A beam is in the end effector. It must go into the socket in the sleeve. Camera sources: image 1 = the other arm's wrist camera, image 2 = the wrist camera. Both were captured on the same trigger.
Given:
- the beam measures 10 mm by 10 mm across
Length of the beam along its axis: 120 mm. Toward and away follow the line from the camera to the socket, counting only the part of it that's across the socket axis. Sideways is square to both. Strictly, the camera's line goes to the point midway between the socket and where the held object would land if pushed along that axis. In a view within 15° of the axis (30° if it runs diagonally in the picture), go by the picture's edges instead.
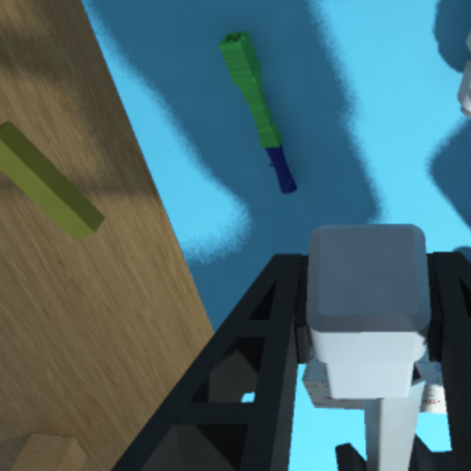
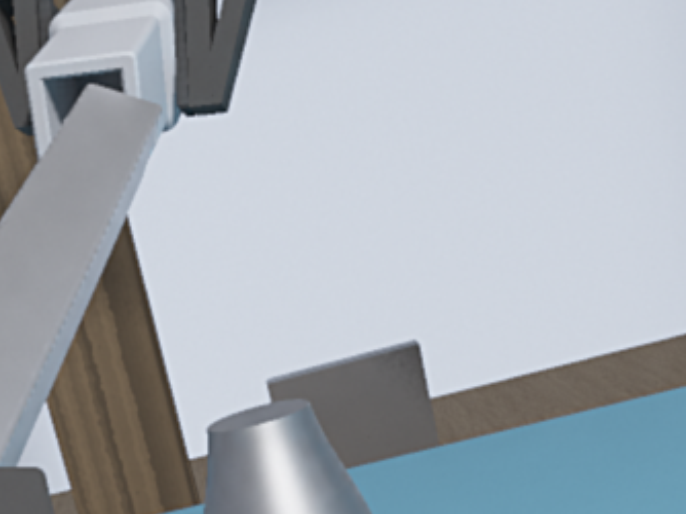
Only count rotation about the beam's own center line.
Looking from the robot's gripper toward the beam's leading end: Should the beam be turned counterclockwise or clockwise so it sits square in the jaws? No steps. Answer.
counterclockwise
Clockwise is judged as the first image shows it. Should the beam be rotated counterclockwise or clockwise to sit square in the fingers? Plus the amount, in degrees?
clockwise, 13 degrees
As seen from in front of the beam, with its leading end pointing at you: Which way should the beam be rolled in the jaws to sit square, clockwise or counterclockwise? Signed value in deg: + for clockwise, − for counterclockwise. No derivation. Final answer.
13
